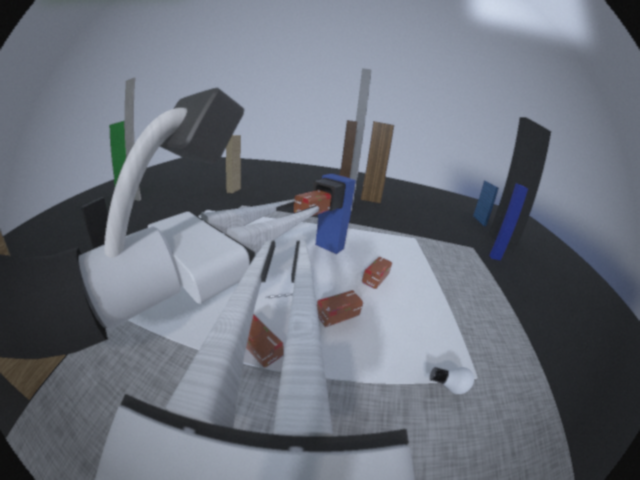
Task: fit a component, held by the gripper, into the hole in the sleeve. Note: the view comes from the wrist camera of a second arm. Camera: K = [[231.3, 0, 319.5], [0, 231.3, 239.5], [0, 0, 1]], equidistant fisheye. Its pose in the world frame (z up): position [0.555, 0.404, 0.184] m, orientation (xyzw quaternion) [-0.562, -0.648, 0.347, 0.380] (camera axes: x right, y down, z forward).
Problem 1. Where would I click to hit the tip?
(323, 200)
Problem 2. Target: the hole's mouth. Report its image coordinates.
(322, 196)
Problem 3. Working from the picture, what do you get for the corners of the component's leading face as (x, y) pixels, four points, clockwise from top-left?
(317, 189), (331, 194), (329, 211), (315, 206)
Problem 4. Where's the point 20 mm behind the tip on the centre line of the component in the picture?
(313, 203)
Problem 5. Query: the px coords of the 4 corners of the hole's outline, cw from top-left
(315, 184), (332, 188), (329, 208), (313, 202)
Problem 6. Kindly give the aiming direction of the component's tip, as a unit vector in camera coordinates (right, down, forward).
[0.61, -0.30, 0.74]
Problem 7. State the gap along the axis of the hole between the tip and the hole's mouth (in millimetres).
2.7 mm
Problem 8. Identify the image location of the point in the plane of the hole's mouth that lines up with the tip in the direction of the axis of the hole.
(324, 200)
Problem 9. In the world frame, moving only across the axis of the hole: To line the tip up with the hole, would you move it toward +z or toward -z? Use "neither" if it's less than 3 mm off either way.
+z
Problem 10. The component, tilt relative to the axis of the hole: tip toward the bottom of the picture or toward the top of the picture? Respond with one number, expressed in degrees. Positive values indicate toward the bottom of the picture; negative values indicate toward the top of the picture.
+2
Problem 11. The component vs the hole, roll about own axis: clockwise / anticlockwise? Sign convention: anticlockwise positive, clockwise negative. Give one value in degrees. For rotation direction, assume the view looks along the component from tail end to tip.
0
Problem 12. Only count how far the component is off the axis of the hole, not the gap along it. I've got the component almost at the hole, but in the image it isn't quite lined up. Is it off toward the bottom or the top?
bottom
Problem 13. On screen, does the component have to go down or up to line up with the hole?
Up
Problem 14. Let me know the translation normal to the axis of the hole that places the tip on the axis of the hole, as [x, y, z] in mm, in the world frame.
[-1.5, -2.5, 4.8]
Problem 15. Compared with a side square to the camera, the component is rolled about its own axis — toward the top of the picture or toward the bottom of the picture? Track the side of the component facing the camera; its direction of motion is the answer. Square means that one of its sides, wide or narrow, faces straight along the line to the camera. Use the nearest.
down
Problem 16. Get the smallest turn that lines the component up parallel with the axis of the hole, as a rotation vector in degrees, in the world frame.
[1, 1, 2]
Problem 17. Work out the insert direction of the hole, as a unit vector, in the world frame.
[-0.86, 0.52, 0.00]
